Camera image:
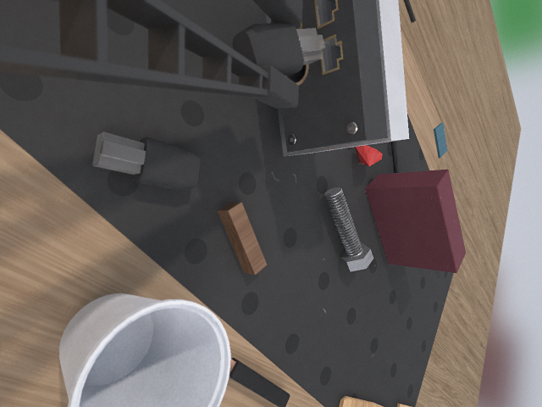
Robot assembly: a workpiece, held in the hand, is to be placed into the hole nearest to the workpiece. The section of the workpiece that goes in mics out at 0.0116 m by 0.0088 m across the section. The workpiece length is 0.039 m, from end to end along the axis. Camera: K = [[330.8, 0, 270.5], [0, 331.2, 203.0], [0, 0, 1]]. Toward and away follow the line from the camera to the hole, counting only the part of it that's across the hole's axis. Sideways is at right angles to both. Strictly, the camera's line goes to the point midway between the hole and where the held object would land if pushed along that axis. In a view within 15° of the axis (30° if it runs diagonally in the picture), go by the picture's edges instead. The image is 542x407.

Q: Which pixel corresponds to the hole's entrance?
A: [329, 55]
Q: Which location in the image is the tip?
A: [313, 46]
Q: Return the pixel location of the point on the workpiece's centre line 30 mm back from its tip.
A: [262, 52]
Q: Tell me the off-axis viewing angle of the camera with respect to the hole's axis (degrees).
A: 37 degrees
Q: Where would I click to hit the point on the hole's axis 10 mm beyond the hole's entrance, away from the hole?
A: [313, 51]
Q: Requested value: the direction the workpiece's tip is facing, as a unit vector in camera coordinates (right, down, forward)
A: [0.67, -0.38, 0.63]
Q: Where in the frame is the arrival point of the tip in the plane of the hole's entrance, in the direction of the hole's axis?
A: [321, 48]
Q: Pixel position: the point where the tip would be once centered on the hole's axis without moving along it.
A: [320, 53]
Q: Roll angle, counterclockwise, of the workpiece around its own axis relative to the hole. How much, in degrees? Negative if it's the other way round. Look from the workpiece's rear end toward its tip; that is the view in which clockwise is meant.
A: +1
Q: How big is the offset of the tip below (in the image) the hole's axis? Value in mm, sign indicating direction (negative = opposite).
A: -2
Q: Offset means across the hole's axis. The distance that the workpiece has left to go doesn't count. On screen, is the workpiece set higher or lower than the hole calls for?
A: higher
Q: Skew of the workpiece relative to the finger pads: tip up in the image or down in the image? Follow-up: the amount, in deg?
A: up, 19 degrees
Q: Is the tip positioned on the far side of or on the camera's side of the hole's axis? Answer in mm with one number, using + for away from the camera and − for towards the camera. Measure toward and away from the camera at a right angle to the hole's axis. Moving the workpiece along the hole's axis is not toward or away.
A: +5
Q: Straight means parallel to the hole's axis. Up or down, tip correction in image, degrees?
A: Down 11°
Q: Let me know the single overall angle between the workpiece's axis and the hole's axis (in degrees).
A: 12 degrees
